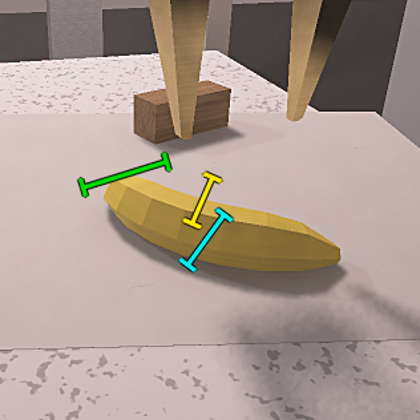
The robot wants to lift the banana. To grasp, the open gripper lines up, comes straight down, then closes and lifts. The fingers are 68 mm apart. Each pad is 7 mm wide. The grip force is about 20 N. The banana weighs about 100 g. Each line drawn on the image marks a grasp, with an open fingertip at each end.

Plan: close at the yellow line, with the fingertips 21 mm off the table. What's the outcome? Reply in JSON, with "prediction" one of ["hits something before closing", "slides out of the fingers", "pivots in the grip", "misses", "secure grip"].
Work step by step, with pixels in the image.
Open fingertips: [192, 223] and [212, 177]
Way in: a finger hits the banana at [188, 208].
Answer: {"prediction": "hits something before closing"}
